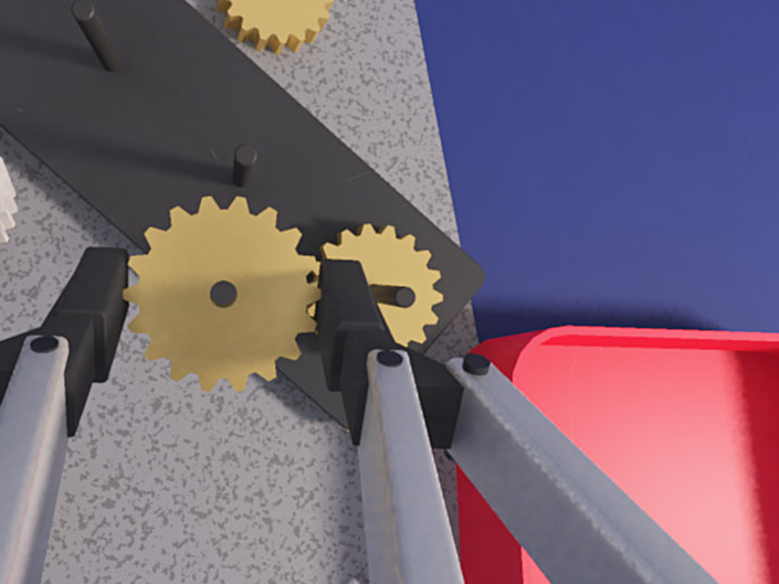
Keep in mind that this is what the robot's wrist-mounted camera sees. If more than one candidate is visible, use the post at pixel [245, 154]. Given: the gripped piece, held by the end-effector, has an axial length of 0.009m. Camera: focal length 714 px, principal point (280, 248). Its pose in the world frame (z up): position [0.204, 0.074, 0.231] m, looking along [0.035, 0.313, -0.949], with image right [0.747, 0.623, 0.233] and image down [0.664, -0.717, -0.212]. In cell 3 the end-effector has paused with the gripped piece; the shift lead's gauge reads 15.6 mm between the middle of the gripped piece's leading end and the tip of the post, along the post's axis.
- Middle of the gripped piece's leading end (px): (223, 291)
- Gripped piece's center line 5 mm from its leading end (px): (223, 293)
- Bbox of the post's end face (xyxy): [236, 145, 254, 163]
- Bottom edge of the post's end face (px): (245, 163)
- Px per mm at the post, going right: 4.0
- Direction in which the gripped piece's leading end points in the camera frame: [-0.09, 0.00, 1.00]
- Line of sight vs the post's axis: 10 degrees
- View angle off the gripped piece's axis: 3 degrees
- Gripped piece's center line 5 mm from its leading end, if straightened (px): (223, 292)
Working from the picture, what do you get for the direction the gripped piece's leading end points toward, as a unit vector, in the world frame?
[-0.03, 0.26, -0.97]
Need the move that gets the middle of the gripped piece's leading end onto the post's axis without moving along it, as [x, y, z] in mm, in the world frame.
[-18.3, 28.2, 6.9]
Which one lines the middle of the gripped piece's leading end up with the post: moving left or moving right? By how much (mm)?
Right, 5 mm
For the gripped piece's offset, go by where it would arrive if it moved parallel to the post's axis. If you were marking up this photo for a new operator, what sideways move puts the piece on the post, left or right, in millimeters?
Right, 5 mm
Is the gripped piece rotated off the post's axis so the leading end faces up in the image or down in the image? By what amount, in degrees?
Up, 2 degrees
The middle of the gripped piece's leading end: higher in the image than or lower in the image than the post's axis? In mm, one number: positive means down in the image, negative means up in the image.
34
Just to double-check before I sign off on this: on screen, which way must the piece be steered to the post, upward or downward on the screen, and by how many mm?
Upward, 34 mm
